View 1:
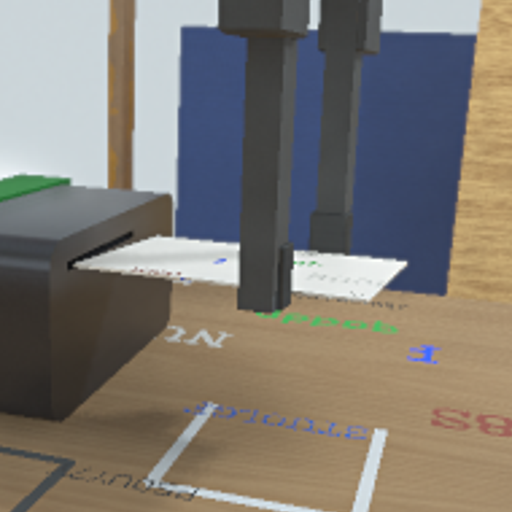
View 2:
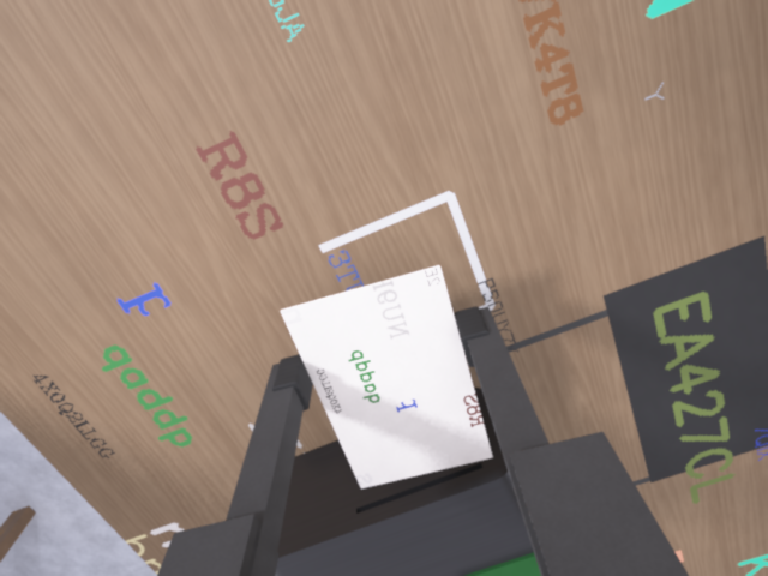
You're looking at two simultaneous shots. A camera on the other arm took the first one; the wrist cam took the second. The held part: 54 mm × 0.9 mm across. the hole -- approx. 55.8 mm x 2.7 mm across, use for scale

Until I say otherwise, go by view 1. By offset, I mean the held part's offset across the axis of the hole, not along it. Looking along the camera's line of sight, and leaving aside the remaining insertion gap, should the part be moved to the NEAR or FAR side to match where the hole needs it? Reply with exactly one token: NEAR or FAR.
FAR
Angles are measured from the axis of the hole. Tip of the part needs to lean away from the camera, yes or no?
No
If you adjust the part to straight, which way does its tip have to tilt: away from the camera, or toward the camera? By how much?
Toward the camera, 8 degrees
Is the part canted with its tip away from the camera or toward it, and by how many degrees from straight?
Tip away from the camera, 8°
